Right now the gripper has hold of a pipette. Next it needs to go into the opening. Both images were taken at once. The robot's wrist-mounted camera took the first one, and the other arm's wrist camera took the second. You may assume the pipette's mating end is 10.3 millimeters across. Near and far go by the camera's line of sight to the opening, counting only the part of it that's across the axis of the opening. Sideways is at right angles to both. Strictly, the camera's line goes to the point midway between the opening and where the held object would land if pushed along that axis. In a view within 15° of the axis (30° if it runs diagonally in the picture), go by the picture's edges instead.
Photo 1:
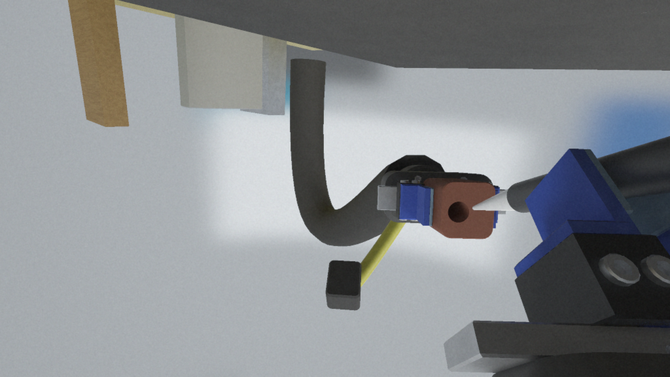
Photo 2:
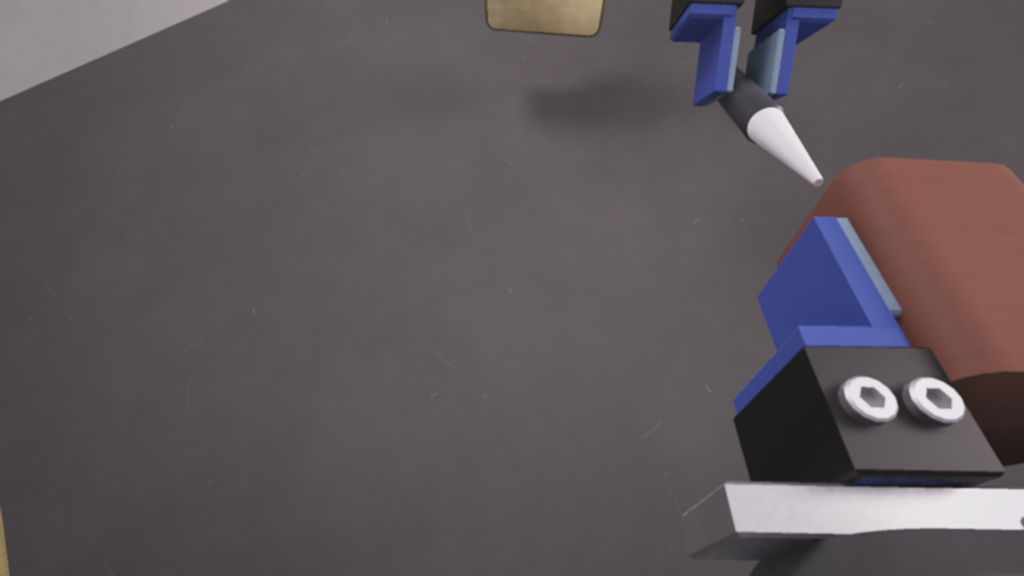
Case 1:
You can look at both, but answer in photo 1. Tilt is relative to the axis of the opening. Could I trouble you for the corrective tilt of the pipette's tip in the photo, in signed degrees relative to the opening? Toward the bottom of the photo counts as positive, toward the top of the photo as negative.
-13.8°
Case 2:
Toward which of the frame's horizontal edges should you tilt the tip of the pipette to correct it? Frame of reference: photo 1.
Toward the top edge
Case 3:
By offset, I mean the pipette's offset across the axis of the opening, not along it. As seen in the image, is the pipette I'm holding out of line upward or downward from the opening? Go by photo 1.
upward
